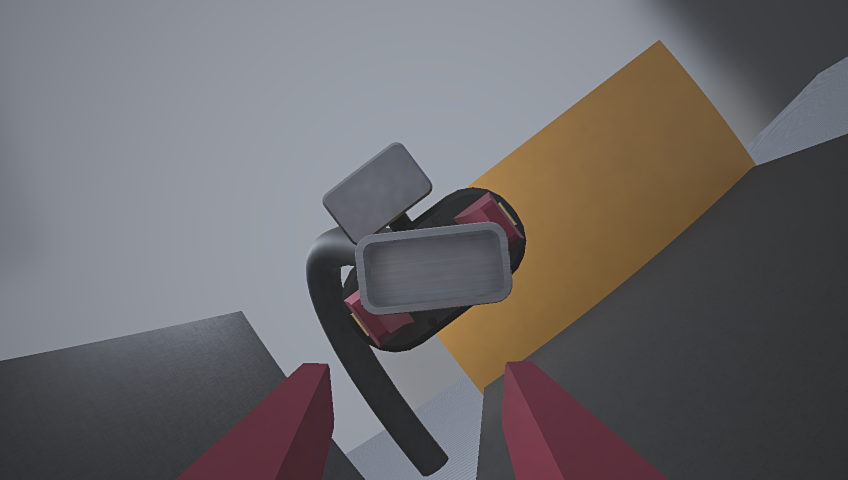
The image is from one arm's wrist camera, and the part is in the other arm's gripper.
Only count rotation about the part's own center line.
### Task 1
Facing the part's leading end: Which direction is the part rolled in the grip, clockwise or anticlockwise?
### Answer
clockwise
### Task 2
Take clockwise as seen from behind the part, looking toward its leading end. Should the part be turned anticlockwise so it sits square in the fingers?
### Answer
no
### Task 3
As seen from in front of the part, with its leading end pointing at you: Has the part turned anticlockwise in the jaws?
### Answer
no
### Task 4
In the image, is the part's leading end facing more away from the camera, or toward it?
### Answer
toward
